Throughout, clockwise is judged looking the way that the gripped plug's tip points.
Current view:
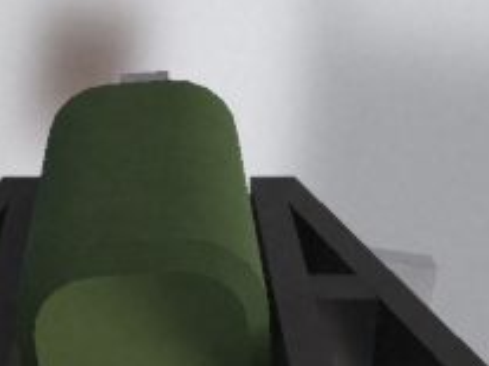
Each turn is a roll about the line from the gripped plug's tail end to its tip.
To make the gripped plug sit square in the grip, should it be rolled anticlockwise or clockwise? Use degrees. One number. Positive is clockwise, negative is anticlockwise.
5
